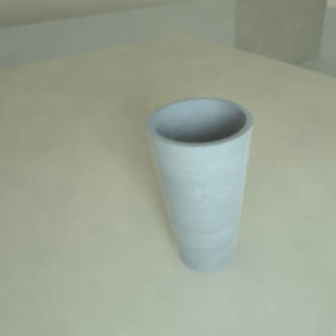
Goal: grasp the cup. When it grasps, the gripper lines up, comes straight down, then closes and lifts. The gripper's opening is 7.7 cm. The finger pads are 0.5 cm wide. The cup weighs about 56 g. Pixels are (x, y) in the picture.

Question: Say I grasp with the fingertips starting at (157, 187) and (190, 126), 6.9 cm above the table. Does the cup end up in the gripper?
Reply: No
